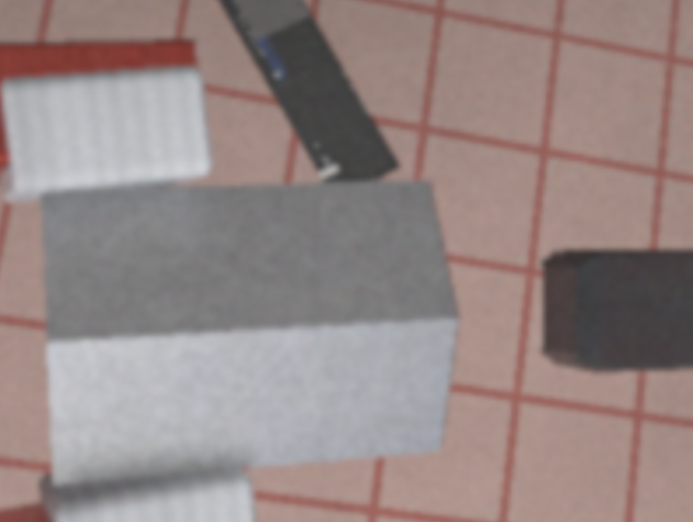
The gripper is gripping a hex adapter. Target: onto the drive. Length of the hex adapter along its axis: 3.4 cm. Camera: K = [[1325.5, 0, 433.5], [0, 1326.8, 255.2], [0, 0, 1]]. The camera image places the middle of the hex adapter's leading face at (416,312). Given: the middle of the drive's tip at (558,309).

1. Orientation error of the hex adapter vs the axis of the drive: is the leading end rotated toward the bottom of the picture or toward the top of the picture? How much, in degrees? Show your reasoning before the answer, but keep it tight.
Leading end at (416,312)
30 mm back along its center line: (95,330)
If it were straight, that would be at (96,317)
The difference has a component of 13.6 px toward the bottom of the picture
At about 11.16 px/mm, that's 13.6 / 11.16 = 1.2 mm
Its rear end leans asin(1.2 / 30) = 2° that way, so its leading end points toward the top of the picture
Answer: 2° up

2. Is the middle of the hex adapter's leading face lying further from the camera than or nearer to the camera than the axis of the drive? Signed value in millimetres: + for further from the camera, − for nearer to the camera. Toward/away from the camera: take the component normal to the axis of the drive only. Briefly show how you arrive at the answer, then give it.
Leading end at (416,312), drive at (558,309)
Gap along the axis ≈ 18.1 mm
Pushed straight on, it lands at (587,310)
Its miss has a component of 29.7 px nearer to the camera
Scale that way ≈ 3.98 px/mm
Offset = 29.7 / 3.98 = 7.5 mm
Answer: -7.5

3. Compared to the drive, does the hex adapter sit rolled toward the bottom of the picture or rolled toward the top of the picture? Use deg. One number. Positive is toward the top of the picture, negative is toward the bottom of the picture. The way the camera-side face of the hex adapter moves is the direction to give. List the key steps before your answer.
Across its leading end, its midline runs from (410,184) to (421,440)
Matched to the drive, that would run from (410,184) to (421,440)
So it's rolled about 0°
Answer: 0

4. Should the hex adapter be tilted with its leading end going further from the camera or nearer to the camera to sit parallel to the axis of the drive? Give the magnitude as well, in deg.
2° further
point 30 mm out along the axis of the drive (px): (279,313)
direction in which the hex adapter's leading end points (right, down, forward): [0.96, -0.04, 0.28]
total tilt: 3°
